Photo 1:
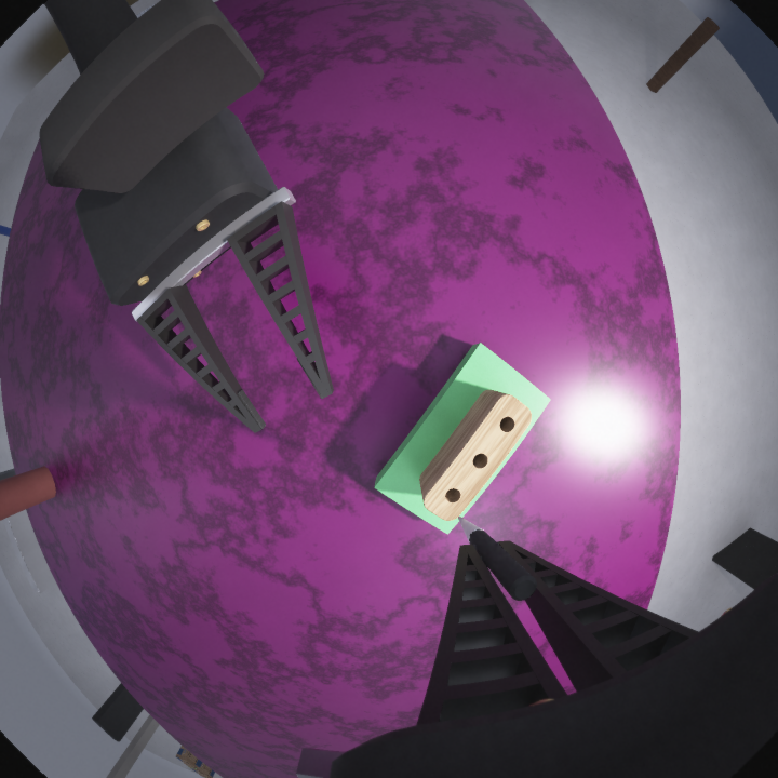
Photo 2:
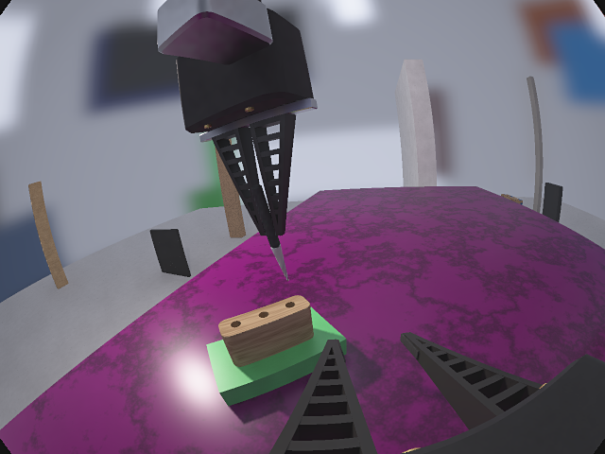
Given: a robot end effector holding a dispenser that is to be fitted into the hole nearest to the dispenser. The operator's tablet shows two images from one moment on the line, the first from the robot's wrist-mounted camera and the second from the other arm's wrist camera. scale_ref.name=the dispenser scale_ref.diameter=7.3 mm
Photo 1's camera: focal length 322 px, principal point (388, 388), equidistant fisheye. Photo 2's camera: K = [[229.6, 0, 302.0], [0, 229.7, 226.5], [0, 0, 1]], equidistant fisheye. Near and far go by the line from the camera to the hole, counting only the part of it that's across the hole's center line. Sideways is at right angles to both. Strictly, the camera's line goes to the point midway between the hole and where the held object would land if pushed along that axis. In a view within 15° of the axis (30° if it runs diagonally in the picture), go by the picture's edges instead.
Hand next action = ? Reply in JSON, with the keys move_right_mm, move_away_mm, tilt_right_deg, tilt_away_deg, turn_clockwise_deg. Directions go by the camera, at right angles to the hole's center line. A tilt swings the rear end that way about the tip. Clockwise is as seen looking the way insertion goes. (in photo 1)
{"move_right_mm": 1.1, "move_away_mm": -1.8, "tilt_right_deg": -6, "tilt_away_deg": 11, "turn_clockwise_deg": 0}
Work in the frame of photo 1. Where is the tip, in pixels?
(459, 517)
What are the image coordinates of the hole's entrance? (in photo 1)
(453, 495)
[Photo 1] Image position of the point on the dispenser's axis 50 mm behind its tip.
(491, 553)
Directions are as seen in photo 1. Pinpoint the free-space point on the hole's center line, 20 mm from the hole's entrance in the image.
(459, 511)
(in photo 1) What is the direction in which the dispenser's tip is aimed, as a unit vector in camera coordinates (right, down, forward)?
[0.00, 0.15, 0.99]
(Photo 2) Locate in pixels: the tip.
(287, 280)
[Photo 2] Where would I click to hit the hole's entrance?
(290, 304)
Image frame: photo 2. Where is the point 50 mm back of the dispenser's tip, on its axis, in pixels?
(268, 225)
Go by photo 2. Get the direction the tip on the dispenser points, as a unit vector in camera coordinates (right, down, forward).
[0.23, 0.87, 0.44]
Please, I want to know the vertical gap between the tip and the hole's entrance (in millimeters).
22 mm
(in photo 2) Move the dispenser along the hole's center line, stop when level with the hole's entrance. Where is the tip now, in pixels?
(291, 303)
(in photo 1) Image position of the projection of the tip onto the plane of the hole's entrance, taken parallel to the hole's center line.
(452, 499)
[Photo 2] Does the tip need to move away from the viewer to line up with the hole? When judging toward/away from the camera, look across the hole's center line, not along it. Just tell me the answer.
No
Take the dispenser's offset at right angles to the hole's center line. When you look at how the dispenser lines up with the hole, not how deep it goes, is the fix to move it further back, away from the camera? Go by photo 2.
No
